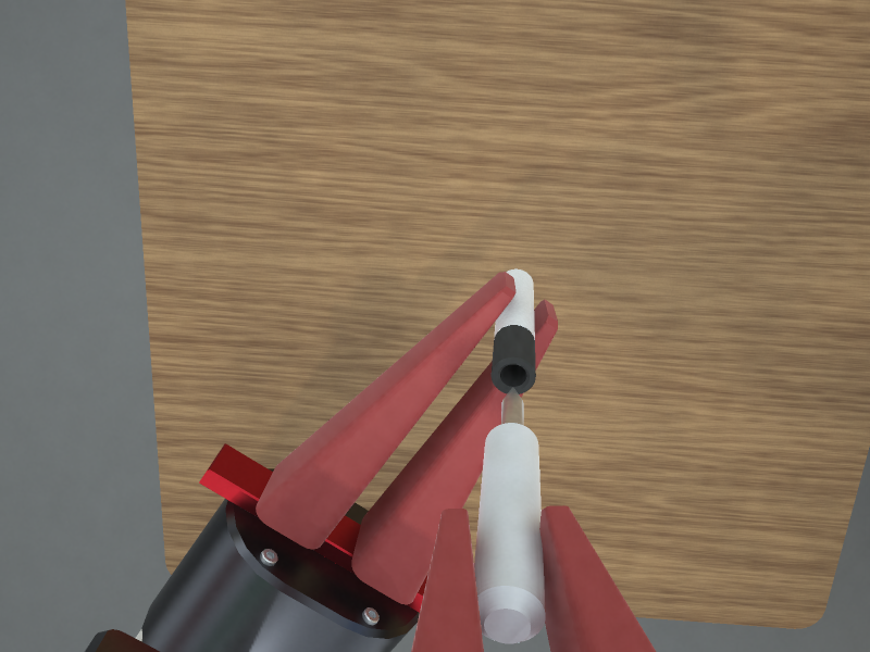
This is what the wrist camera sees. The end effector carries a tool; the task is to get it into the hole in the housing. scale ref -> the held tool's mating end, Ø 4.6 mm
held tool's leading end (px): (513, 388)
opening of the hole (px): (513, 377)
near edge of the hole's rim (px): (513, 365)
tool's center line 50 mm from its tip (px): (509, 538)
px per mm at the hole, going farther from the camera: 3.7
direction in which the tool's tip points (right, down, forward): [0.11, -0.39, 0.92]
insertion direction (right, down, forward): [0.11, -0.47, 0.88]
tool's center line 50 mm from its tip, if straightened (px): (508, 561)
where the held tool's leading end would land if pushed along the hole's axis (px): (513, 376)
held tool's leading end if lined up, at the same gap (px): (513, 389)
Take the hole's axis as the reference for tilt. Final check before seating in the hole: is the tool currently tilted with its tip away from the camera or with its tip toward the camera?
It is tilted with its tip 5° away from the camera.
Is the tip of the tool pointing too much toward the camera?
No
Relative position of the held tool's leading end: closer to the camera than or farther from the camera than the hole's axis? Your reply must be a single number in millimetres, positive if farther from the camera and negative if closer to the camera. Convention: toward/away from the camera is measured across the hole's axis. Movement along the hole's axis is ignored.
-0.2
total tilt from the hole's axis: 5 degrees
